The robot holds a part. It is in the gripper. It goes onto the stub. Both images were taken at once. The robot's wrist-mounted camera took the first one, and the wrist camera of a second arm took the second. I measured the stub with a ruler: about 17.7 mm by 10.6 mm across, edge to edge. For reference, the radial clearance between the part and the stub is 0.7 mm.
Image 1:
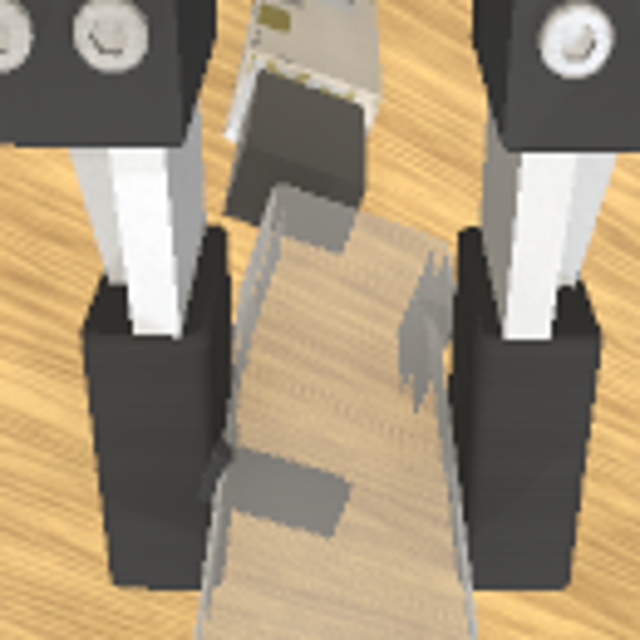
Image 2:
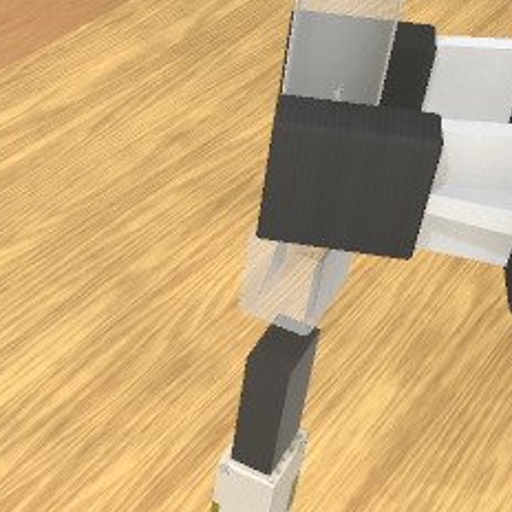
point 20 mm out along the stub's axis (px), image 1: (288, 261)
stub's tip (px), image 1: (294, 201)
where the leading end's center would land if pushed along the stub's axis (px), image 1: (343, 204)
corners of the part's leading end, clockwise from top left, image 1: (276, 180), (451, 240), (405, 347), (237, 292)
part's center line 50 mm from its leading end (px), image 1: (341, 493)
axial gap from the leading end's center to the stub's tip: 20.5 mm
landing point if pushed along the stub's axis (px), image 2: (280, 362)
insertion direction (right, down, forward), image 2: [-0.03, 0.75, 0.66]
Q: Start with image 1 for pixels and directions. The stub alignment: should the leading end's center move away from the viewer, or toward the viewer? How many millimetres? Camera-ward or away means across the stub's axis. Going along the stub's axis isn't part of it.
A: toward, 0.1 mm
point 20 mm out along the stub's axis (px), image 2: (297, 275)
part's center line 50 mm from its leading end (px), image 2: (333, 81)
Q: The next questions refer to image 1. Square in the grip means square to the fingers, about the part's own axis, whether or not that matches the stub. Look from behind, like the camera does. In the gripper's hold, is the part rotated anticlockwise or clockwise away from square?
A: It's rotated clockwise by 19 degrees.
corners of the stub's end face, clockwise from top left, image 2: (278, 312), (320, 329), (290, 374), (246, 356)
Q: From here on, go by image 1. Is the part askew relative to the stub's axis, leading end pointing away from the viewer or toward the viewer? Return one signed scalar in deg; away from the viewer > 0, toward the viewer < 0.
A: 0
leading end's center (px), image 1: (343, 267)
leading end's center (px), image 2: (293, 293)
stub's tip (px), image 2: (284, 342)
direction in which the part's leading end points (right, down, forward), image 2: [-0.03, 0.75, 0.66]
